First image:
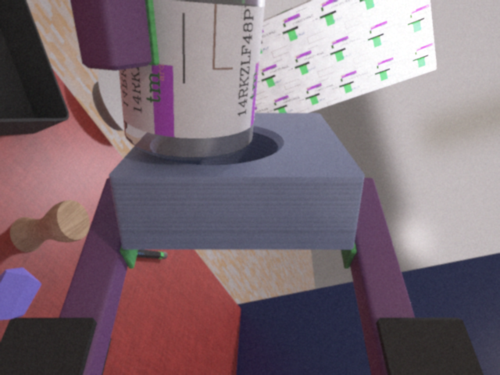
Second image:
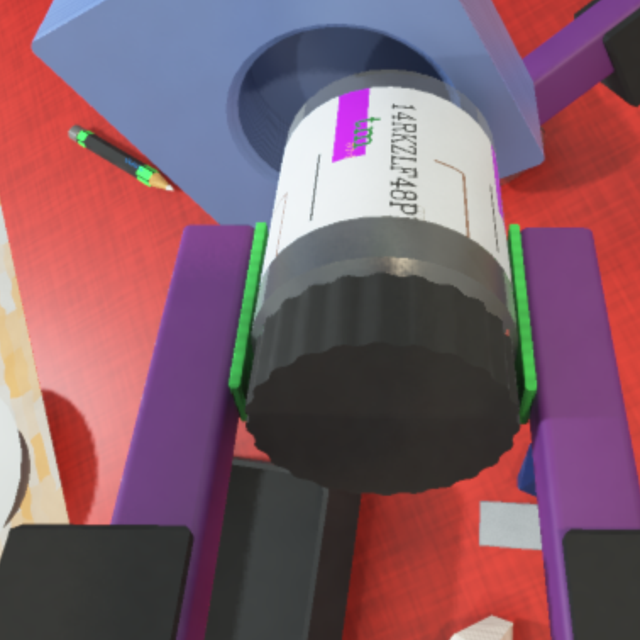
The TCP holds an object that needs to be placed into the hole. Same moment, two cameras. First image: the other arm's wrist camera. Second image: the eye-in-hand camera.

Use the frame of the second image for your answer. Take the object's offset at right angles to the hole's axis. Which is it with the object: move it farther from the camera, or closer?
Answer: Move it closer to the camera, 4 mm.

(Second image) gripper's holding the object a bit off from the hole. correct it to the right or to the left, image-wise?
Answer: to the left

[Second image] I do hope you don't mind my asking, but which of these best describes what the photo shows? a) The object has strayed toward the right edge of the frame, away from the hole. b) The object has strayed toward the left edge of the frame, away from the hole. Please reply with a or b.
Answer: a

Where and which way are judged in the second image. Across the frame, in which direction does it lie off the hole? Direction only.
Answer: right

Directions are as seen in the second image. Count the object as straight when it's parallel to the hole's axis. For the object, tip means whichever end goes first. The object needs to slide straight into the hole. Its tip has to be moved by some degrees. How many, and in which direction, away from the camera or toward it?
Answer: 5.5 degrees, toward the camera.

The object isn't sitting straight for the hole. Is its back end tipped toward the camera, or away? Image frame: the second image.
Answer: Toward
